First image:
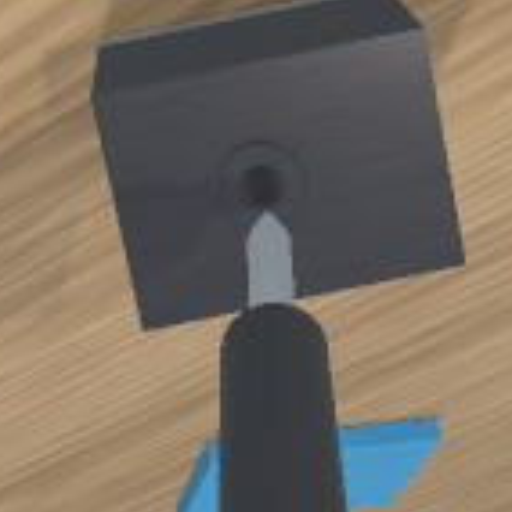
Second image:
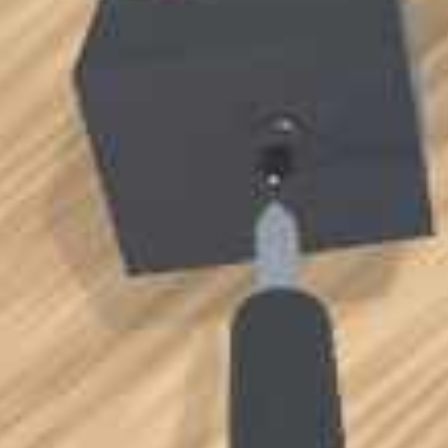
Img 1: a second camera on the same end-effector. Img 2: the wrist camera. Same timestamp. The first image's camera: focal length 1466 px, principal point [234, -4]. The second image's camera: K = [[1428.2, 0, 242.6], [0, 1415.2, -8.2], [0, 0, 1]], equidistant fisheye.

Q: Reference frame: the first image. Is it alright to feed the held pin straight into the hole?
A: No. Swing the held pin's back end 4 deg to the right and 5 deg toward the viewer, pivoting on its tip. Then slide it straight in.
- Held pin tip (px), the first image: [267, 214]
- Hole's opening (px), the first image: [261, 187]
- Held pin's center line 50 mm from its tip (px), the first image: [277, 409]
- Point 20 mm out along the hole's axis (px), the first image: [272, 232]
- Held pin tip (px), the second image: [274, 203]
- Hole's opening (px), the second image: [277, 162]
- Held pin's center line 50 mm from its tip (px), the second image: [283, 383]
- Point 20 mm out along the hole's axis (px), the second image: [272, 230]
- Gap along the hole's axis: 12.4 mm
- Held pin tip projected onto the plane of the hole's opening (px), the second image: [277, 162]
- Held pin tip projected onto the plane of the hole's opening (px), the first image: [261, 187]
